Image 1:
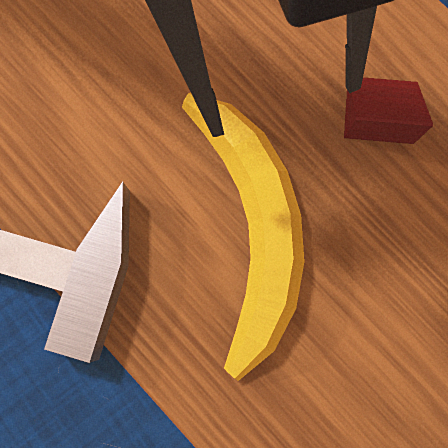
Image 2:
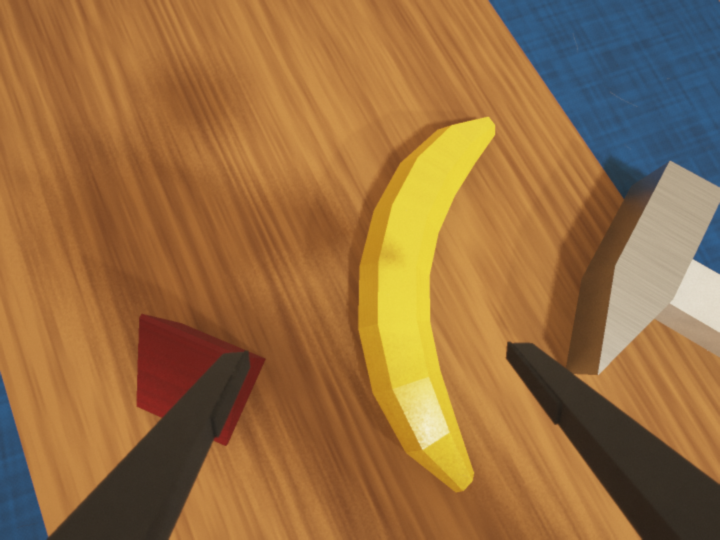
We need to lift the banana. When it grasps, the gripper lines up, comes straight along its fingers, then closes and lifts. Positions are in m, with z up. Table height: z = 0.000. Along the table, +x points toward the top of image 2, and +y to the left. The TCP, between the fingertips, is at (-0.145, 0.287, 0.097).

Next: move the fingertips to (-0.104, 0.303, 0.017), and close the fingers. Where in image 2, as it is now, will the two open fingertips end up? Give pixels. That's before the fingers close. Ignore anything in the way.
(263, 274) and (405, 270)

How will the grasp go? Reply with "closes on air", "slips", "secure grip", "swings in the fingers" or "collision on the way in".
collision on the way in
